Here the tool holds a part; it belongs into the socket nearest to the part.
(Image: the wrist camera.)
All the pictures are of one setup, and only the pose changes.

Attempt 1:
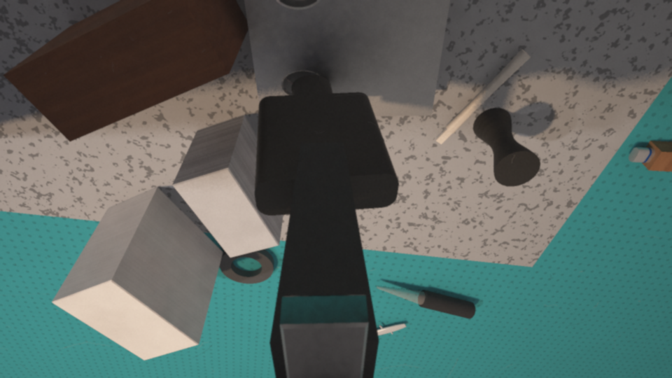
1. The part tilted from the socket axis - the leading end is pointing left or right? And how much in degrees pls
Left, 6 degrees
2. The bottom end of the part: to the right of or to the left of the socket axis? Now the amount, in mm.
Right, 4.1 mm
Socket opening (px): (303, 84)
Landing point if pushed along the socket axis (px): (311, 85)
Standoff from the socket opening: 1.2 mm

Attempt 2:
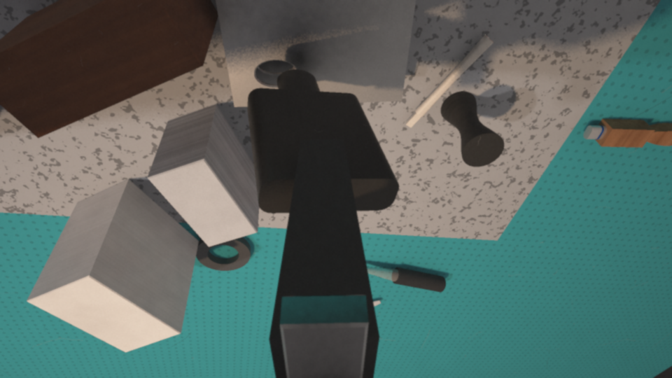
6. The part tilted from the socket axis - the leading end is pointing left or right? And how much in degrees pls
Left, 7 degrees
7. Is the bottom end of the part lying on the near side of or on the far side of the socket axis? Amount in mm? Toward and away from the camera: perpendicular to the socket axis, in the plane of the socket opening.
Near side, 1.0 mm
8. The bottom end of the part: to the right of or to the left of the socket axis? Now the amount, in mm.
Right, 10.6 mm
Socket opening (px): (276, 73)
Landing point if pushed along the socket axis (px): (296, 72)
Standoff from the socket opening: 9.0 mm

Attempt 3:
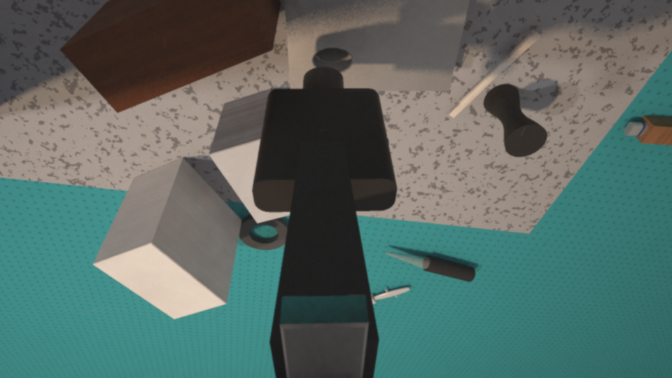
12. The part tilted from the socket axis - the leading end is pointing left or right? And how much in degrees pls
0 degrees
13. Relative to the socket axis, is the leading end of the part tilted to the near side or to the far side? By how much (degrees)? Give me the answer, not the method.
0 degrees
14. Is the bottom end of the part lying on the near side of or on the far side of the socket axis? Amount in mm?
Near side, 2.6 mm
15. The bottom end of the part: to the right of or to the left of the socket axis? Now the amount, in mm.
Left, 5.4 mm
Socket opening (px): (332, 60)
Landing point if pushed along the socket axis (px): (323, 56)
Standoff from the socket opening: 23.9 mm

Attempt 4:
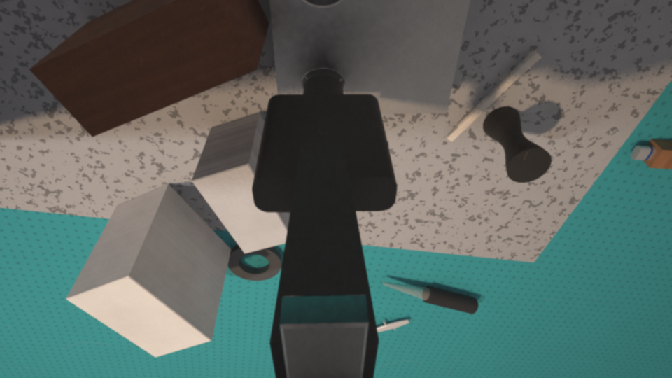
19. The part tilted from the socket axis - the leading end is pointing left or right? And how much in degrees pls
0 degrees
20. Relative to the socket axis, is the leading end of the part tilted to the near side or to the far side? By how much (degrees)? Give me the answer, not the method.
0 degrees
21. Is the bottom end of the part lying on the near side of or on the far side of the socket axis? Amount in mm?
0.0 mm
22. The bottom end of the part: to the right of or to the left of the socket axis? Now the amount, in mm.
0.0 mm
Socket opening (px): (323, 82)
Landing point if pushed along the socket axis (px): (323, 82)
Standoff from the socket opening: 4.9 mm

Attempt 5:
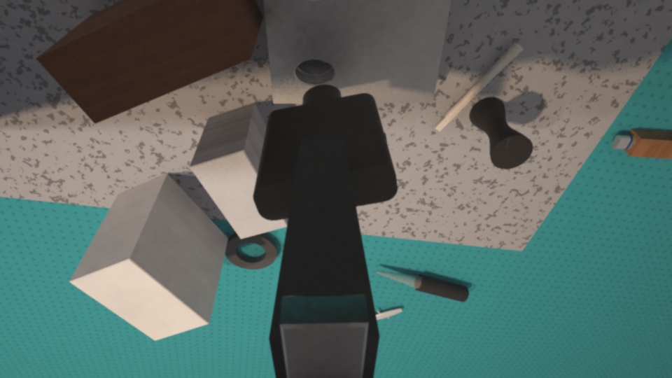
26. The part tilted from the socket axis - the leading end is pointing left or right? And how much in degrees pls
0 degrees
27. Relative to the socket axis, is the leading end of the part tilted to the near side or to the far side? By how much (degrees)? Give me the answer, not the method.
Far side, 4 degrees
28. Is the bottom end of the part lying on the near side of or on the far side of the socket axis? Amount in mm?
Far side, 4.6 mm
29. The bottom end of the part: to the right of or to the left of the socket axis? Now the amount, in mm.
Right, 3.9 mm
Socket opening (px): (314, 72)
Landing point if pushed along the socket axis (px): (321, 80)
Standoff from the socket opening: 19.5 mm

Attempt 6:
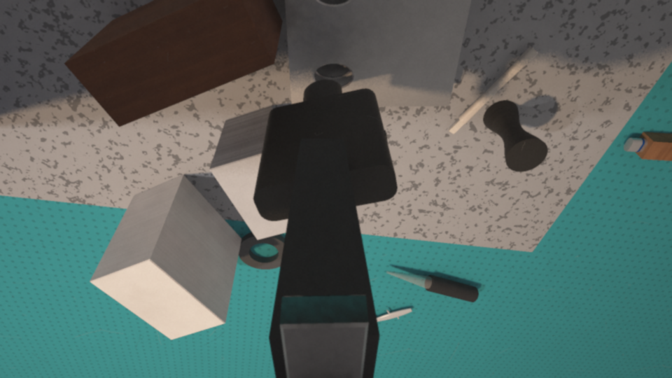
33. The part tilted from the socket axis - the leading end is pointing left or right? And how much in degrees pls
0 degrees
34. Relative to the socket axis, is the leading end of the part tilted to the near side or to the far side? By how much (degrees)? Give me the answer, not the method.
Far side, 2 degrees
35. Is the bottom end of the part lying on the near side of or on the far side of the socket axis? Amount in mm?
Near side, 1.7 mm
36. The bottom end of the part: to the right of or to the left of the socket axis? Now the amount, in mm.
Left, 6.3 mm
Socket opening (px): (333, 76)
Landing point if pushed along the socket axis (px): (322, 74)
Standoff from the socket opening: 20.8 mm
